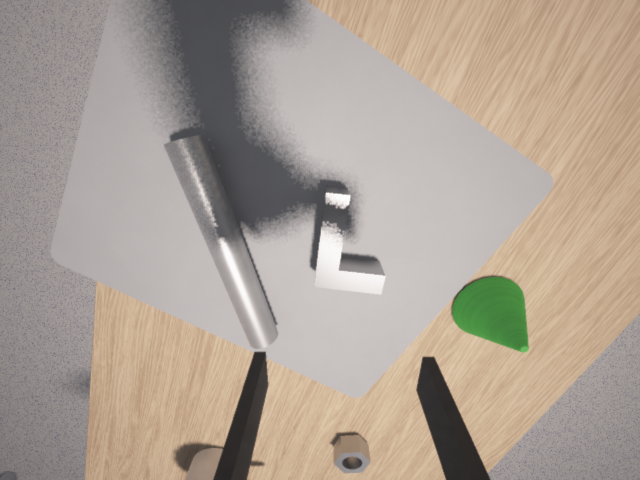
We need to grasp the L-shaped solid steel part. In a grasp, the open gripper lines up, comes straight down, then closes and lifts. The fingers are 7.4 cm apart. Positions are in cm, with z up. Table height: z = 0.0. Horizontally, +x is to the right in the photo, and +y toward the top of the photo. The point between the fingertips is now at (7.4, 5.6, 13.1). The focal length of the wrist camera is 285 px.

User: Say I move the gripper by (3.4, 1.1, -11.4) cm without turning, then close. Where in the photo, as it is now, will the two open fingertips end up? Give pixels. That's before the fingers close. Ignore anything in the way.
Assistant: (333, 251) and (421, 253)

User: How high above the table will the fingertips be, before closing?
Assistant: 1.7 cm

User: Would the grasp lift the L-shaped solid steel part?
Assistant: No
